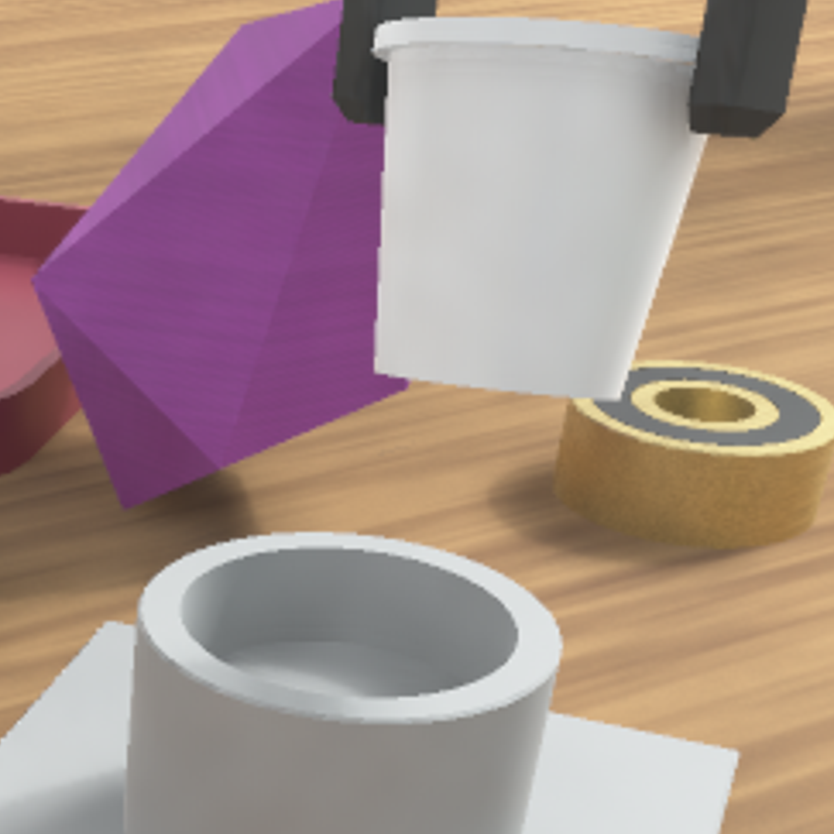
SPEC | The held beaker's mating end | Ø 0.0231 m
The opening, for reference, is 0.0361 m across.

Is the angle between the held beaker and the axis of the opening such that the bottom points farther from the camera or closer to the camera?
Closer

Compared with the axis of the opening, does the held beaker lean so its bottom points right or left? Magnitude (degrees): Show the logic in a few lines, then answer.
Bottom at [495, 384]
20 mm back along its center line: [537, 160]
If it were straight, that would be at [533, 166]
The difference has a component of 4.4 px right
At about 11.29 px/mm, that's 4.4 / 11.29 = 0.4 mm
Its rear end leans asin(0.4 / 20) = 1° that way, so its bottom points left
Answer: Left, 1°

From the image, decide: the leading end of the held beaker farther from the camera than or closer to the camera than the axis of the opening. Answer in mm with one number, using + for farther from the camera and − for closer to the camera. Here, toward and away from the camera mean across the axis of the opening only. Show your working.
Bottom at [495, 384], opening at [347, 617]
Gap along the axis ≈ 28.2 mm
Pushed straight in, it lands at [448, 648]
Its miss has a component of 19.0 px closer to the camera
Scale that way ≈ 4.19 px/mm
Offset = 19.0 / 4.19 = 4.5 mm
Answer: -4.5

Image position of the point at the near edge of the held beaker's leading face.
[498, 390]

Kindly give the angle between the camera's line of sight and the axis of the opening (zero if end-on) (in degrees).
64°
